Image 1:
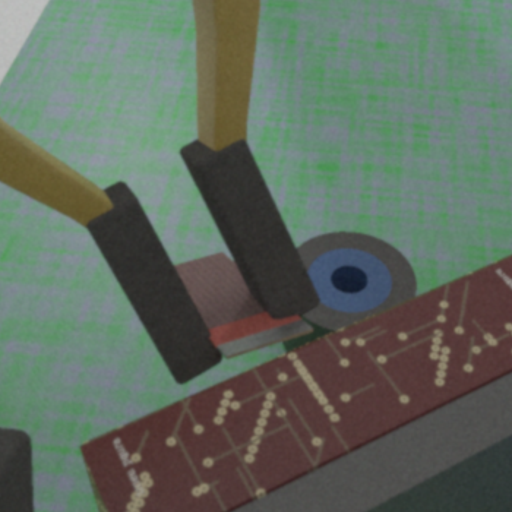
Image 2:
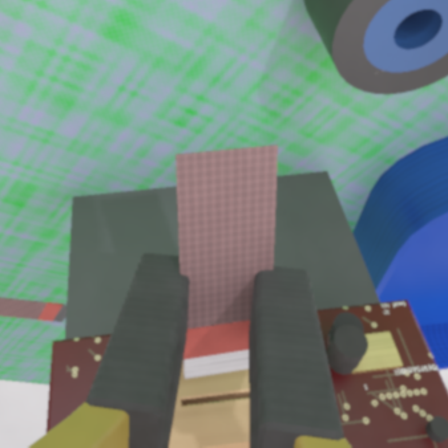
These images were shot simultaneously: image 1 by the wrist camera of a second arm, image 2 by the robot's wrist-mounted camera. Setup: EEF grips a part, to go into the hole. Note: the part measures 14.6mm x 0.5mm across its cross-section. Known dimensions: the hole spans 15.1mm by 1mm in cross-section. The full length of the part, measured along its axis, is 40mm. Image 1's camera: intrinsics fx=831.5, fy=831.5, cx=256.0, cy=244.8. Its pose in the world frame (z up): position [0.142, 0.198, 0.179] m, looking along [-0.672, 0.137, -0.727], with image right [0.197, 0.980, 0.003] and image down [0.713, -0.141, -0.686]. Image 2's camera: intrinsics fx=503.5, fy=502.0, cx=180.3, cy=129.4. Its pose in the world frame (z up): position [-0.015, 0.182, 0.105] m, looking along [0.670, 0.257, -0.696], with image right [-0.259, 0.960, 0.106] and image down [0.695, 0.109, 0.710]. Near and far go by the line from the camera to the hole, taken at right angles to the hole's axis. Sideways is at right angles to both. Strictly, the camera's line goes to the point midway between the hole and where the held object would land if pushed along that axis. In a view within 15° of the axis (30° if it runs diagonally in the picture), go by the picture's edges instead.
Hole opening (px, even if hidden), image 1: (293, 378)
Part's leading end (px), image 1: (270, 343)
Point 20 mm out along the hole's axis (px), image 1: (231, 286)
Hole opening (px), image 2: (223, 397)
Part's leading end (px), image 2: (227, 370)
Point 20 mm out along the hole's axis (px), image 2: (228, 354)
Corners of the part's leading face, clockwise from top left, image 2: (184, 376), (268, 363), (269, 365), (185, 378)
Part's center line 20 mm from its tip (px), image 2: (227, 270)
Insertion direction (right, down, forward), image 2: [0.03, 0.70, 0.72]
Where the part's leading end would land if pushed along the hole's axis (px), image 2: (225, 386)
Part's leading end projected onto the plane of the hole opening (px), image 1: (297, 383)

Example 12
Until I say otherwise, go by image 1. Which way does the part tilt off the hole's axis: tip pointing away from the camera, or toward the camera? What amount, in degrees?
Toward, 25°

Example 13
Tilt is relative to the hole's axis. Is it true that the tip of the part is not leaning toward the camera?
No

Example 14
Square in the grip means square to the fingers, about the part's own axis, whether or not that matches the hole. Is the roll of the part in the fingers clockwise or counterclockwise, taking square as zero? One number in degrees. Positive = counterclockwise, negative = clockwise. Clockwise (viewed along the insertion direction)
17

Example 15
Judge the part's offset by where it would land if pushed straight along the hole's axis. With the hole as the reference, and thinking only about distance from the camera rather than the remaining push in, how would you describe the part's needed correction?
Closer to the camera

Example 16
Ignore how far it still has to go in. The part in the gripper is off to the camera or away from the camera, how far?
Away from the camera, 1.8 mm.

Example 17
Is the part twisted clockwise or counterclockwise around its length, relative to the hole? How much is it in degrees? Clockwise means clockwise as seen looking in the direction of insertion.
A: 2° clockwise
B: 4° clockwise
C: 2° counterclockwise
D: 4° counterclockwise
D

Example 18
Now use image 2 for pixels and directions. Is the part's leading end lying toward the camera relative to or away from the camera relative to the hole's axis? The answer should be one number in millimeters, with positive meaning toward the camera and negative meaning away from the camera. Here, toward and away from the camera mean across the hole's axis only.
-1.7

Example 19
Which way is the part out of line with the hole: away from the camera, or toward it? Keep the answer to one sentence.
It is out of line away from the camera.
